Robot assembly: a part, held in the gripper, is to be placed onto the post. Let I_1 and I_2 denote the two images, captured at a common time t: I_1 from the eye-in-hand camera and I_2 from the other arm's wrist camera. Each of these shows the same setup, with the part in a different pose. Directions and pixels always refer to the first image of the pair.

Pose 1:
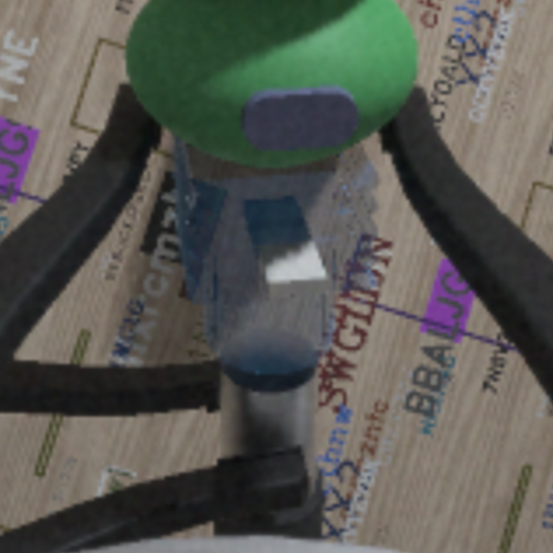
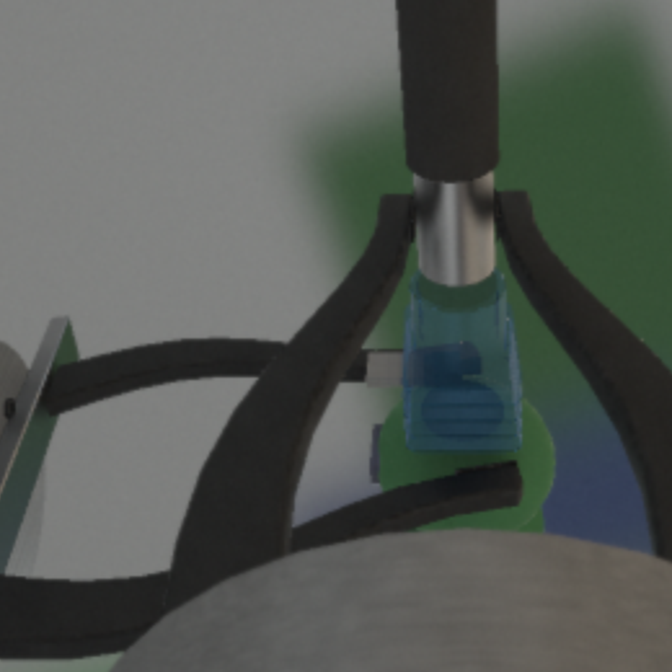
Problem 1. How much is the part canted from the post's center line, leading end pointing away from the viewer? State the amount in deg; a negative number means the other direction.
0.0
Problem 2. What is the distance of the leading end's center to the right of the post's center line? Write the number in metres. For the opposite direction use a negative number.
0.0000
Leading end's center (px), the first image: [268, 332]

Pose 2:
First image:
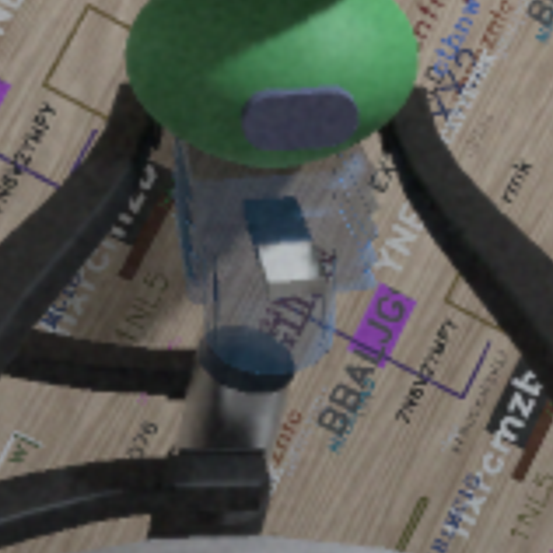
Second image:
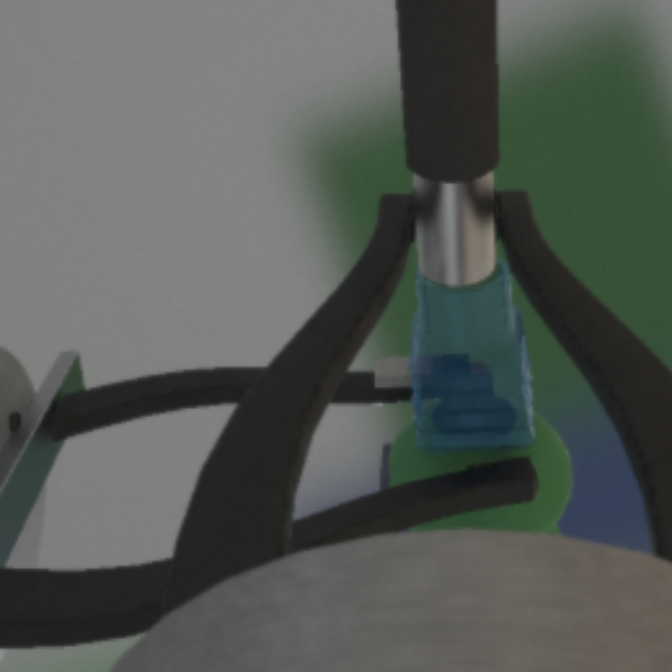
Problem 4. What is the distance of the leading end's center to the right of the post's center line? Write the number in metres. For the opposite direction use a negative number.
+0.0029
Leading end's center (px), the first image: [268, 332]

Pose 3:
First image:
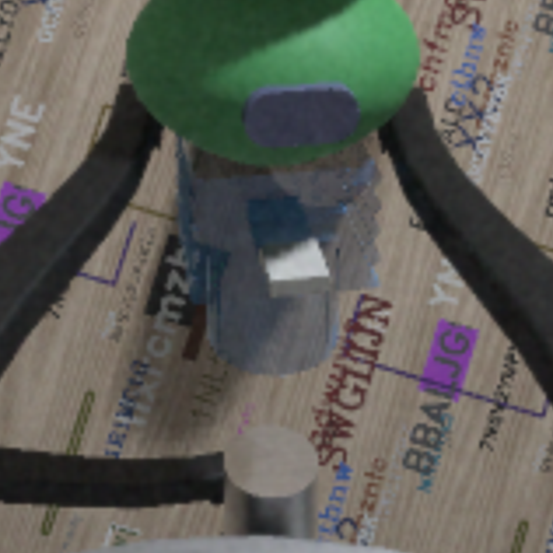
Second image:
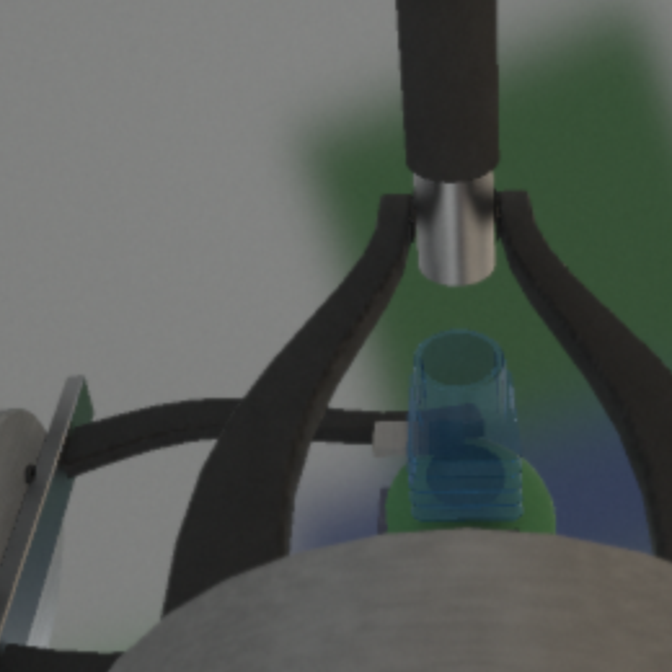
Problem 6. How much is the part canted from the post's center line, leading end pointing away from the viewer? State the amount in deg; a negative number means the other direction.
-0.8
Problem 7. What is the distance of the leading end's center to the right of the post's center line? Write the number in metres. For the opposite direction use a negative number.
+0.0001
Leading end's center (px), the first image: [272, 334]
